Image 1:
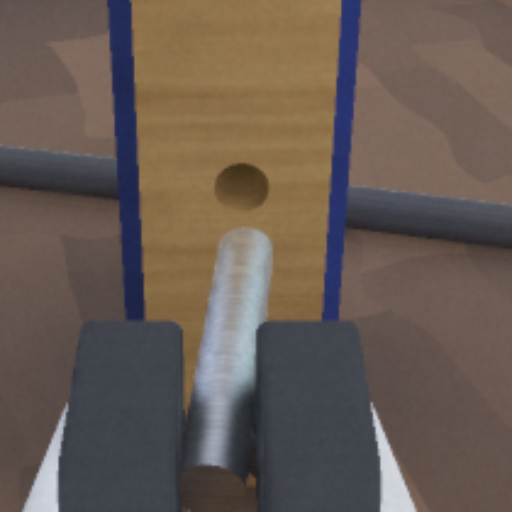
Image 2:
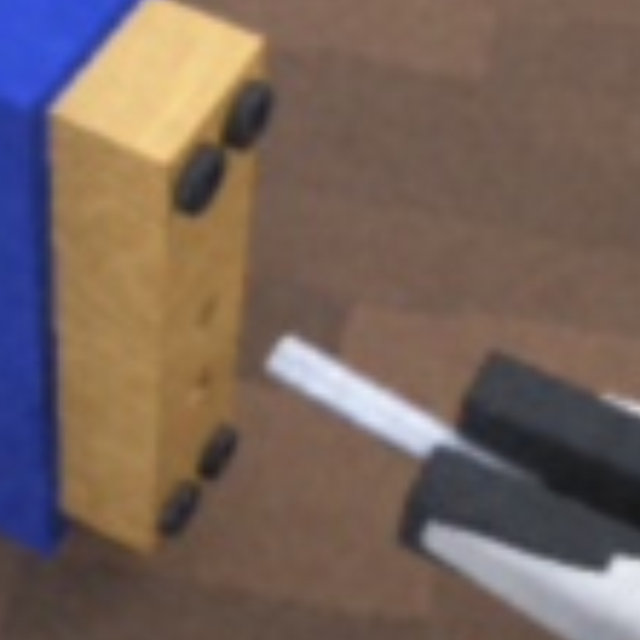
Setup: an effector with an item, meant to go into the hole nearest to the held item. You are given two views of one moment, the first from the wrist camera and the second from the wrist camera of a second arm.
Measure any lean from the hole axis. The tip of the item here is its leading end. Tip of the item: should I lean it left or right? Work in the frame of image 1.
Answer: Left.
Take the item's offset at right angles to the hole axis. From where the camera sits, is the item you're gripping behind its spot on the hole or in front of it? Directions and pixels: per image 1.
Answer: Behind
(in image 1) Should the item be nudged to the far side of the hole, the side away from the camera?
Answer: No
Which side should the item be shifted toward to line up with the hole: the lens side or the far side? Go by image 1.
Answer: the lens side
